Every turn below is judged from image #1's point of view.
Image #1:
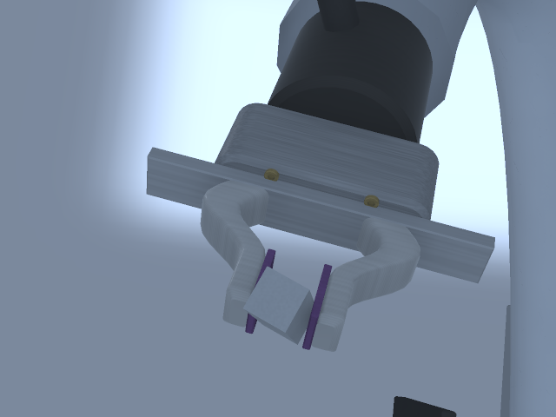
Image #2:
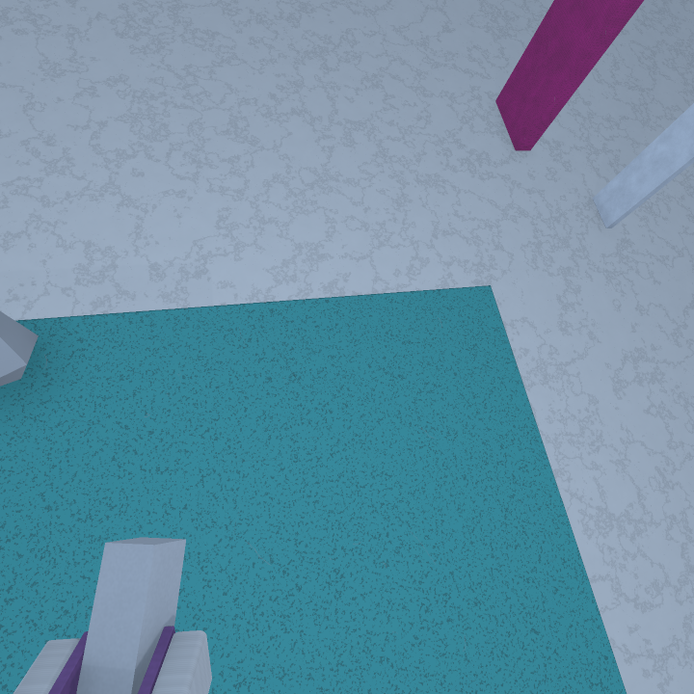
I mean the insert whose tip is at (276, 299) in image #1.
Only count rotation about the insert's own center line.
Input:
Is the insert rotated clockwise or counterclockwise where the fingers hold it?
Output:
clockwise
